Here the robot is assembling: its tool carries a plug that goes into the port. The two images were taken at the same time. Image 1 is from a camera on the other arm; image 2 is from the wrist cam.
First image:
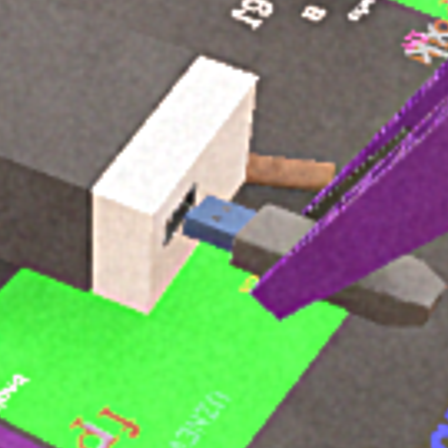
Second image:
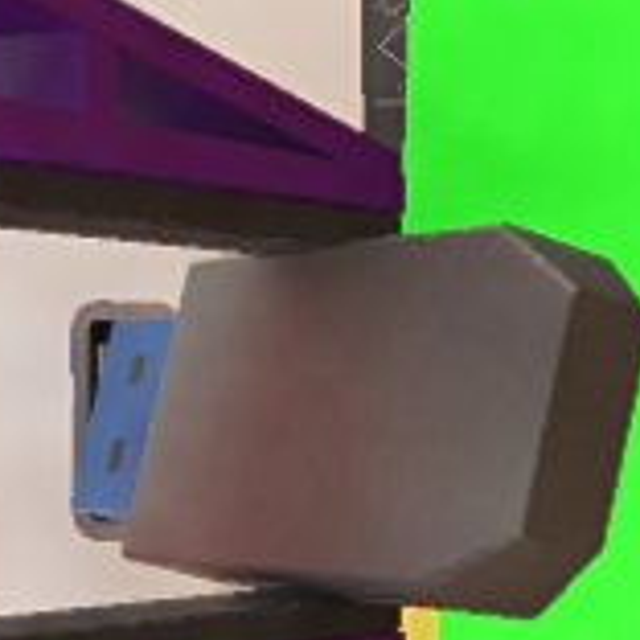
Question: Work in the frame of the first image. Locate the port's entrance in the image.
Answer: (180, 215)
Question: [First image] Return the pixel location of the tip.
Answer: (194, 214)
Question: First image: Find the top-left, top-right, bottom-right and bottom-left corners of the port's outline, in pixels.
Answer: (194, 186), (192, 206), (165, 243), (166, 223)
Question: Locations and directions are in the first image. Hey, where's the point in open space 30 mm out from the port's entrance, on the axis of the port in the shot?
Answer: (312, 265)
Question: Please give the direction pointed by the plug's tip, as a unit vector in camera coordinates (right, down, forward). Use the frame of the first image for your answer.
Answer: [-0.89, -0.40, 0.23]
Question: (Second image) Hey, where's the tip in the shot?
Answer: (123, 422)
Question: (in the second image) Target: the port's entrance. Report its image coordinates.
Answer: (128, 420)
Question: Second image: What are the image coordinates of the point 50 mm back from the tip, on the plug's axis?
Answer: (555, 422)
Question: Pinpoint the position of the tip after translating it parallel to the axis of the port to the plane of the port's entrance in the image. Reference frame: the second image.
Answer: (102, 422)
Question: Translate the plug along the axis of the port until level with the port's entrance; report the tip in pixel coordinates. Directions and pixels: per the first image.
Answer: (180, 208)
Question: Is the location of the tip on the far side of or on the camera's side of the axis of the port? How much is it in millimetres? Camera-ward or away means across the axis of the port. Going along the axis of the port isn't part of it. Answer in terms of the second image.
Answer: Camera's side, 1.7 mm
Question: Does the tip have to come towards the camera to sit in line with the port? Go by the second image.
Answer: No
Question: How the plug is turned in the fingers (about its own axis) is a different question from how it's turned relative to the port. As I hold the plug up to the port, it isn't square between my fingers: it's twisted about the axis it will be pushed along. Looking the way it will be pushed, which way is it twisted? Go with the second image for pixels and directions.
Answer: Clockwise
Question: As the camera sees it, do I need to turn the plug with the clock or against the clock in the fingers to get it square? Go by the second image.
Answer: against
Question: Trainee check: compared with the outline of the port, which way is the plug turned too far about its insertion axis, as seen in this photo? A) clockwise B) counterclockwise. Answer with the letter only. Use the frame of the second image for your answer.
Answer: A
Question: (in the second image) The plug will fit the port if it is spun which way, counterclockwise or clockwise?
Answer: counterclockwise
